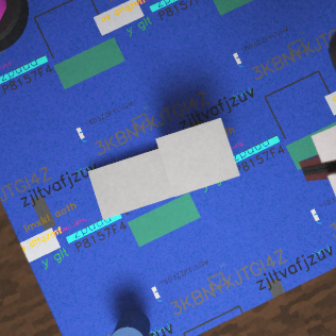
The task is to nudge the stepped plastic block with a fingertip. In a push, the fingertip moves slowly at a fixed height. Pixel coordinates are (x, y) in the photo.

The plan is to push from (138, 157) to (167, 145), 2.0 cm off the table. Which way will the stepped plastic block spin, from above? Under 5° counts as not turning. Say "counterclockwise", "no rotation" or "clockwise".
clockwise

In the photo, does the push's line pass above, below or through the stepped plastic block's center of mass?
Above it

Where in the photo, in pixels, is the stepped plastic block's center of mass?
(184, 165)

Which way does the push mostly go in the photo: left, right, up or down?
right
